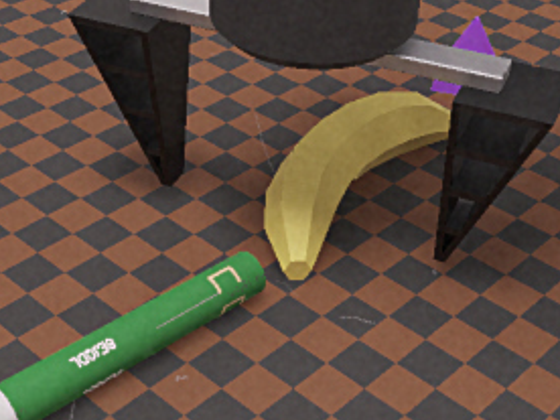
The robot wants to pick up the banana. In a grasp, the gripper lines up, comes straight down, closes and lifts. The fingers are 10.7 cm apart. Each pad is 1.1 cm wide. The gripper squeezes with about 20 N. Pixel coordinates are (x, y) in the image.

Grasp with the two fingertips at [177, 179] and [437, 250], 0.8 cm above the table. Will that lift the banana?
Yes.
